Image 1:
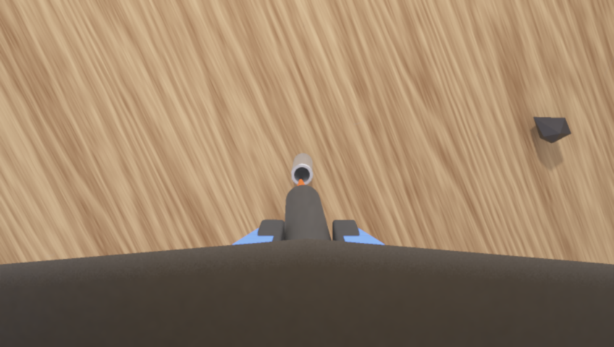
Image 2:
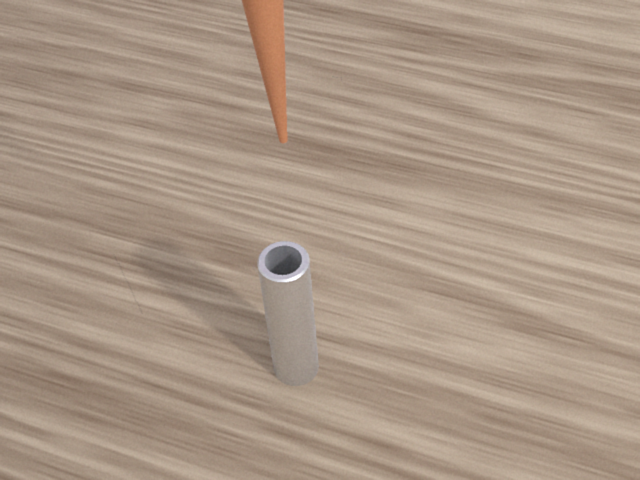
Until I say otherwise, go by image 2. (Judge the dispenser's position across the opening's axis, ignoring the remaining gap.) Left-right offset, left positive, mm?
-3 mm
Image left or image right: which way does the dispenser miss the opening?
Image right
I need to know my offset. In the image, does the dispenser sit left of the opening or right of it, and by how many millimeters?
Right of it, 3 mm
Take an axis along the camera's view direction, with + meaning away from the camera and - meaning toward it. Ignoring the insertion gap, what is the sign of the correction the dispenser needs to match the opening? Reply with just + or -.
+
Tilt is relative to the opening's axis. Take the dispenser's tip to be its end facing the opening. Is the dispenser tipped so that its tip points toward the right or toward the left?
Its tip points toward the right.
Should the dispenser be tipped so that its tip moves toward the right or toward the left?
Its tip should move toward the left.
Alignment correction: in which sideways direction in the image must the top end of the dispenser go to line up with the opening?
Right
